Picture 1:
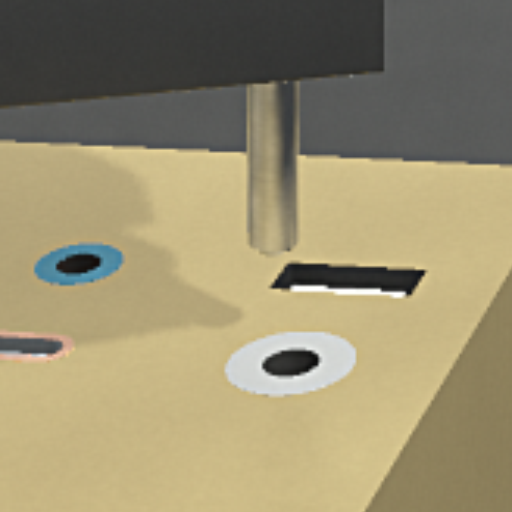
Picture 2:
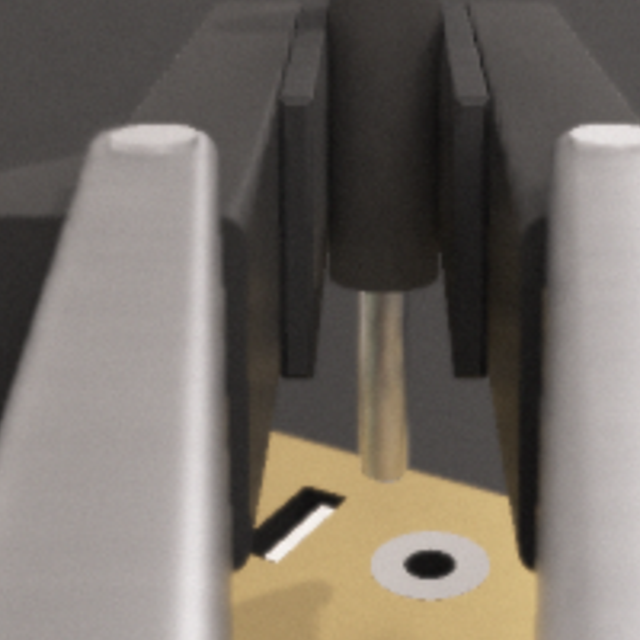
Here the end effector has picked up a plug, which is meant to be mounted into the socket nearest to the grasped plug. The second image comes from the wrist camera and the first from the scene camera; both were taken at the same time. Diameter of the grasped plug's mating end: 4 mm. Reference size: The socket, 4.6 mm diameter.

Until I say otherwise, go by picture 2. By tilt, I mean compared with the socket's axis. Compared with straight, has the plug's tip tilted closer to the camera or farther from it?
Closer to the camera.
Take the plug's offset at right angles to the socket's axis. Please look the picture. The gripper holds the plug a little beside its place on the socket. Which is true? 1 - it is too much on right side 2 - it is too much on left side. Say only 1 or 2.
2
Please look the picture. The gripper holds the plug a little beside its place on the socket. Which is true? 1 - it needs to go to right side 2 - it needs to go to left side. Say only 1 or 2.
1
